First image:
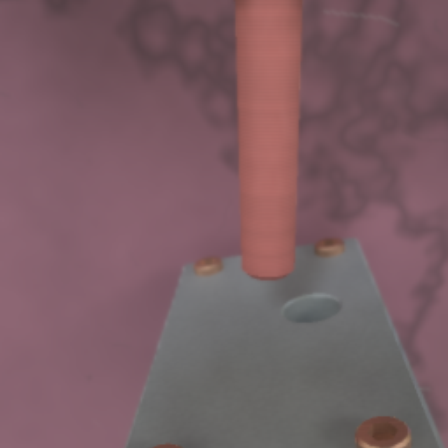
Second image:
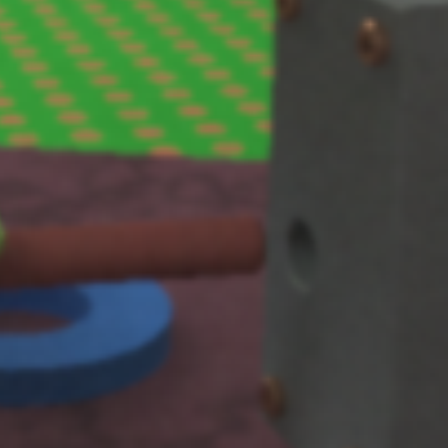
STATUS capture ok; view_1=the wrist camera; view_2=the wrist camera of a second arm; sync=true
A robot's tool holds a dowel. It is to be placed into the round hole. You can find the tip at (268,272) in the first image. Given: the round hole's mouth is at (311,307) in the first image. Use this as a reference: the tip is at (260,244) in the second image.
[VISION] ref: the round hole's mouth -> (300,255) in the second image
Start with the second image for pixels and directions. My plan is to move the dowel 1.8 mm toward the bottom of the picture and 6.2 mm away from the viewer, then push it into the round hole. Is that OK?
No. Swing the dowel's rear end 3 degrees toward the bottom of the picture and 9 degrees toward the viewer, pivoting on its tip. Then make that move, and guide it straight in.
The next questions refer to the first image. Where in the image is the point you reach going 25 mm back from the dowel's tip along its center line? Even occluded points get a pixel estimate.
(268,45)
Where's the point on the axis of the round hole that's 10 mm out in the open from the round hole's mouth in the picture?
(302,239)
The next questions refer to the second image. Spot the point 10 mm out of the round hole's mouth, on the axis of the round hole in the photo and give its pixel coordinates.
(224,264)
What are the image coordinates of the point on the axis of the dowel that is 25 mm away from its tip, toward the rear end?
(48,257)
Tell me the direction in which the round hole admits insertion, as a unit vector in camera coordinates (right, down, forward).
[0.94, -0.06, 0.35]
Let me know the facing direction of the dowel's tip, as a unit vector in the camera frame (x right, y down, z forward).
[0.98, -0.03, 0.19]
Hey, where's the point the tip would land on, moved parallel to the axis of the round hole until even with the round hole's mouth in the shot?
(321,237)
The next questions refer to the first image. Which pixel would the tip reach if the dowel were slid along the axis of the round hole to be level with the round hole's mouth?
(277,326)
